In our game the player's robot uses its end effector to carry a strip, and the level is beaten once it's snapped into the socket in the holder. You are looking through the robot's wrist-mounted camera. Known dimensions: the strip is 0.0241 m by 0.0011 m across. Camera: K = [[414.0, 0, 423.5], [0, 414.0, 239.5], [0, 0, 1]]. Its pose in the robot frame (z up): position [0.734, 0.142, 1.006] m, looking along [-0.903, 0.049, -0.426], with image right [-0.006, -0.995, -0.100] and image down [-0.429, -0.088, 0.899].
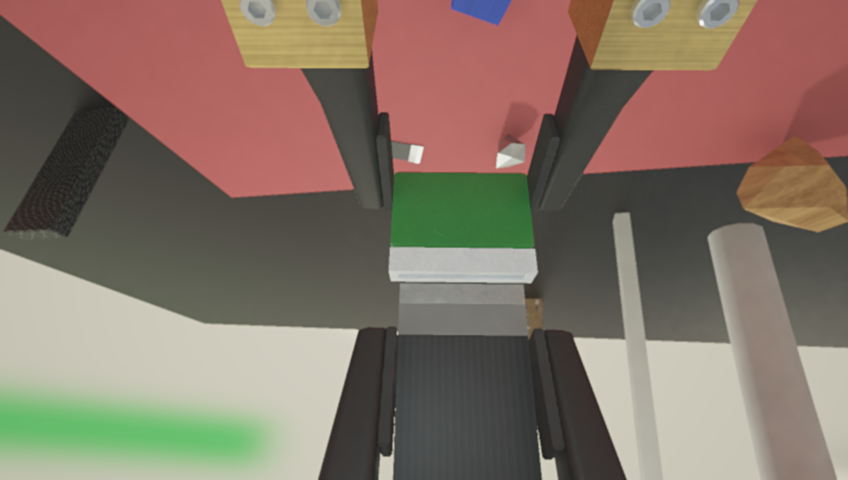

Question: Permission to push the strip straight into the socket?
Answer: Yes. It's lined up and straight, so guide it straight in.

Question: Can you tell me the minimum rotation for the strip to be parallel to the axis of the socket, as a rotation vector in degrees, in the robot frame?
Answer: [0, 0, 0]

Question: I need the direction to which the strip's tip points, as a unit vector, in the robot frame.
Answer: [-0.01, 0.09, -1.00]

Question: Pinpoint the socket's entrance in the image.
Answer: (461, 276)

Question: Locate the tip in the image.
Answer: (461, 285)

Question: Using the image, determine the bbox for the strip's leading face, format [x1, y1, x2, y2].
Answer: [400, 283, 523, 286]

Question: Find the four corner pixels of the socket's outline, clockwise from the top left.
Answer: (399, 274), (525, 276), (523, 279), (399, 277)

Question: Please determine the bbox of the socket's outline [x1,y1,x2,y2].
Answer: [399, 274, 525, 279]

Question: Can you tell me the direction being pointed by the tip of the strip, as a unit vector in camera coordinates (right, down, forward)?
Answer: [0.01, -0.90, 0.44]

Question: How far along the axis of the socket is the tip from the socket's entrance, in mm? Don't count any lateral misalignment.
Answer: 1.7 mm

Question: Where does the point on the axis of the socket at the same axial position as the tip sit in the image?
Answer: (462, 284)

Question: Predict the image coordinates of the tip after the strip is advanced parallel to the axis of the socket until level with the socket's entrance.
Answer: (461, 277)

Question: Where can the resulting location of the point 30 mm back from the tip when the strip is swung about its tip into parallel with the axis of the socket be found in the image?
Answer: (465, 456)
